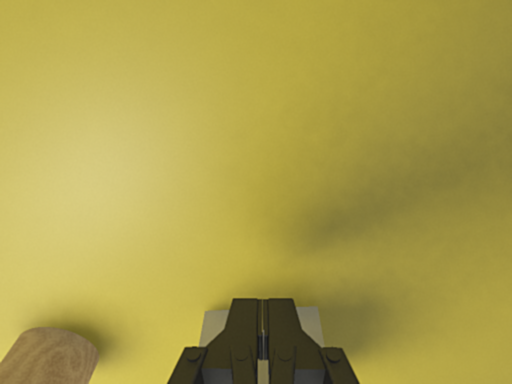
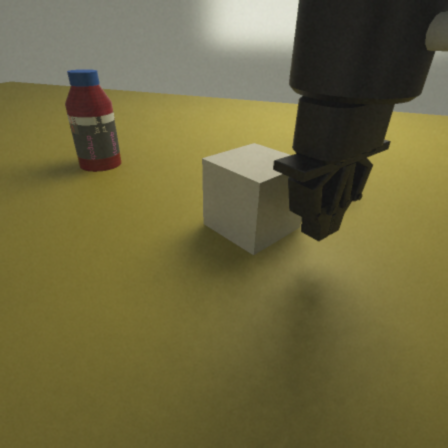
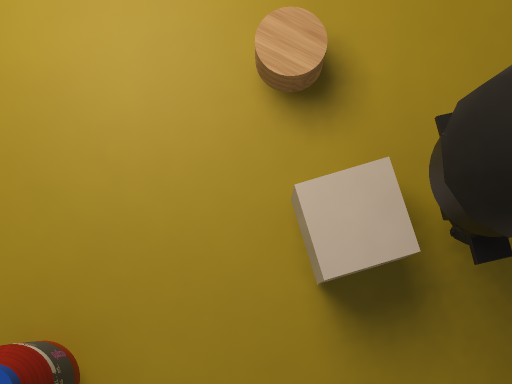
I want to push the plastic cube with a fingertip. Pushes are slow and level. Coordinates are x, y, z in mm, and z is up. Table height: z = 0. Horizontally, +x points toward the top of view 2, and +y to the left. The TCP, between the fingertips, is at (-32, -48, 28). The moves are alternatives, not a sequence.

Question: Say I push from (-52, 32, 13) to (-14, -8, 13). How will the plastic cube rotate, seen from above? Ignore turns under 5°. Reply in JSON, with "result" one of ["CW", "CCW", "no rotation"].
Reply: {"result": "CCW"}

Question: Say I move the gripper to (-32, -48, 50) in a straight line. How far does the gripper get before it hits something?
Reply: All the way

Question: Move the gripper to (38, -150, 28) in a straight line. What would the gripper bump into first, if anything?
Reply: Nothing

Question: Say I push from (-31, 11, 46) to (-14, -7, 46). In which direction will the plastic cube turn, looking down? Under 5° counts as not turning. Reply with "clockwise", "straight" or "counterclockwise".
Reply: counterclockwise

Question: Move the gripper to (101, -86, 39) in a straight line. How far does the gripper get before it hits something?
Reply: About 43 mm

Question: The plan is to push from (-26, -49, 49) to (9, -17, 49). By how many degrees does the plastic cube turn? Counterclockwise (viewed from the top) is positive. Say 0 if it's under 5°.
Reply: 0
